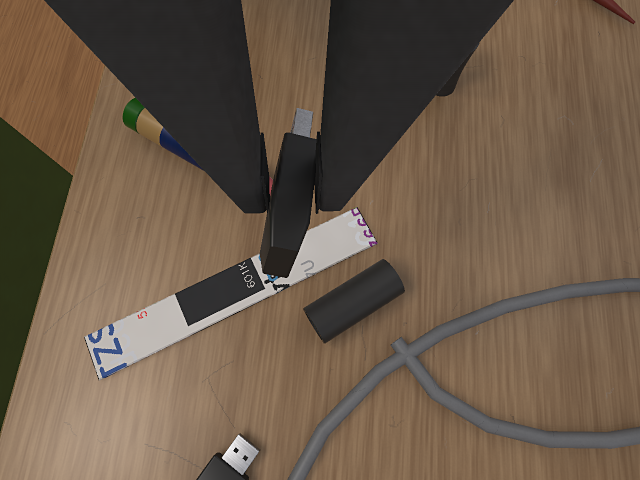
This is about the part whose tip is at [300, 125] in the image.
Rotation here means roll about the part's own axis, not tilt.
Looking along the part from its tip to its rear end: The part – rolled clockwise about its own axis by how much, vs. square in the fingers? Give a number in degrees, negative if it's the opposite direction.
-12
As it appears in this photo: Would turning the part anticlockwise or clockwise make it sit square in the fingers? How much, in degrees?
12° anticlockwise
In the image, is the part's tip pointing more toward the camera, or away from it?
away
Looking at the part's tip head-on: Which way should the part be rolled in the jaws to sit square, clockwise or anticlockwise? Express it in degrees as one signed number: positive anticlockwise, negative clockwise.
-12
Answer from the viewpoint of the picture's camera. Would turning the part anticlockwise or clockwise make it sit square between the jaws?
anticlockwise
